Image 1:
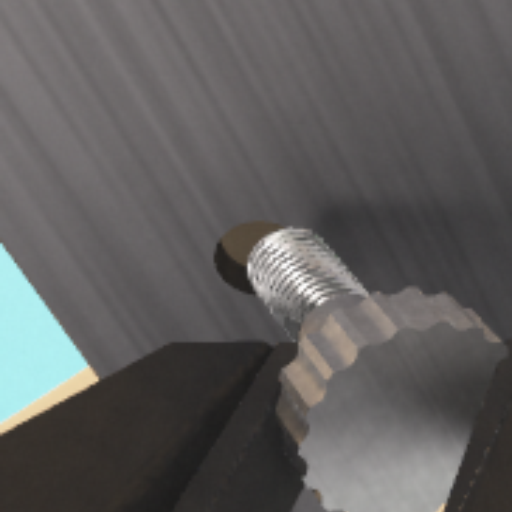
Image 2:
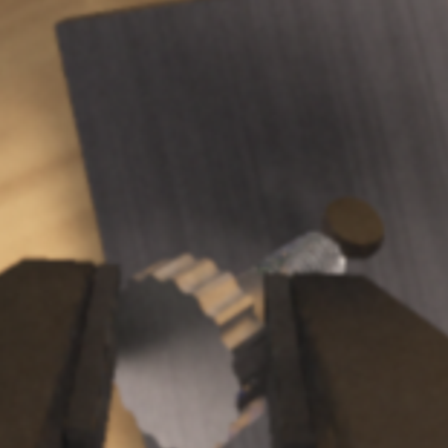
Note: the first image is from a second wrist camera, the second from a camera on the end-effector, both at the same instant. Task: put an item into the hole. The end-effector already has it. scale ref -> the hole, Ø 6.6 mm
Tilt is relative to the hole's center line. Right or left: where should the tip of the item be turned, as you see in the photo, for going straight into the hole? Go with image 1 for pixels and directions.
right
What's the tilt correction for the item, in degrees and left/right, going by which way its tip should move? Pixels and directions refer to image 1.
20° right
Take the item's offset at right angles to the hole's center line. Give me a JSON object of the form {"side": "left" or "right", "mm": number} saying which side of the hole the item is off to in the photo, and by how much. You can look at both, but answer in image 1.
{"side": "right", "mm": 1.8}
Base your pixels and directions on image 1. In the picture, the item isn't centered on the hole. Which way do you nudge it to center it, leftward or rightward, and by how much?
Leftward, 1.8 mm
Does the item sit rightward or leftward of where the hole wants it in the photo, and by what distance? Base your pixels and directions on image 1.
Rightward, 1.8 mm
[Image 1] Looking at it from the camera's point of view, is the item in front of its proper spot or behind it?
front
